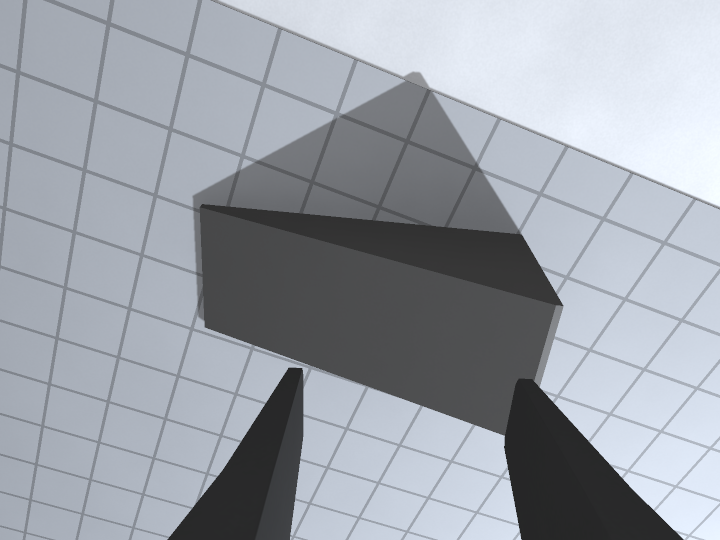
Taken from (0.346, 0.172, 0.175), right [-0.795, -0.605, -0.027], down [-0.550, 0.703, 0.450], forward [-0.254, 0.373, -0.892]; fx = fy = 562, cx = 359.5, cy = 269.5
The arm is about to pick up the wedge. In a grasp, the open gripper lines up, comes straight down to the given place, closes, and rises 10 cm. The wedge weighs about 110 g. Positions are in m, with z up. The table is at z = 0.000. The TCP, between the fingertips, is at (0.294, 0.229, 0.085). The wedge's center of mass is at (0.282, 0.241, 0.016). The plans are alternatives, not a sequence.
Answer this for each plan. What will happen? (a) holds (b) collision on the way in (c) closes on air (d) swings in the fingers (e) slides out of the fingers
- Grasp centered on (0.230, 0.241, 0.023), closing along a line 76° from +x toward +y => e
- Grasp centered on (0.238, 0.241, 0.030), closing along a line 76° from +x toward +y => e
